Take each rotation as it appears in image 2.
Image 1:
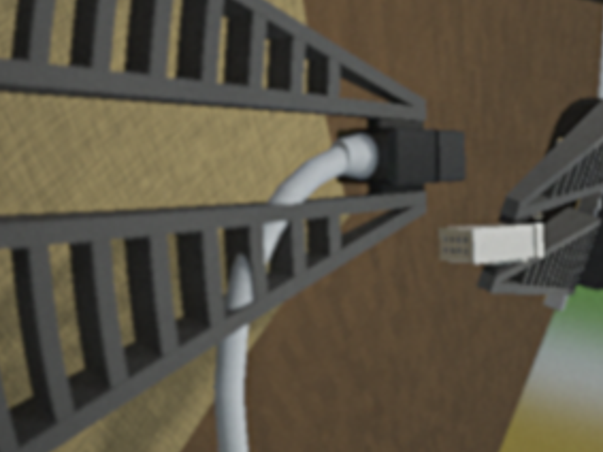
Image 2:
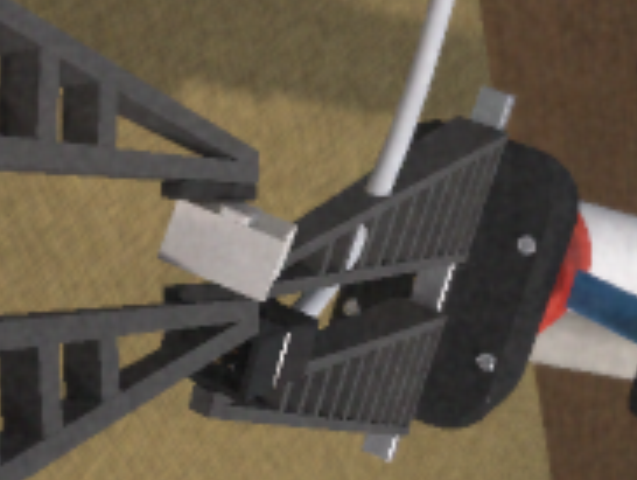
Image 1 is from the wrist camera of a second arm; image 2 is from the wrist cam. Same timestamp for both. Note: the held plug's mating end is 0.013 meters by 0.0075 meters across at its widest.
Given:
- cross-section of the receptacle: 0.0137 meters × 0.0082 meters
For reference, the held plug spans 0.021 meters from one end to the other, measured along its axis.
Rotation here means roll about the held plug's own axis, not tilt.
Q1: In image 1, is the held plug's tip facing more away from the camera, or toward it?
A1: Toward
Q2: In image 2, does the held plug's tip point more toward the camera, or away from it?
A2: Away
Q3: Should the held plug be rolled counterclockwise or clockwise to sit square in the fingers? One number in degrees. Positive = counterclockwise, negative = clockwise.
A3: +22
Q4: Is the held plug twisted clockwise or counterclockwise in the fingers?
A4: Clockwise
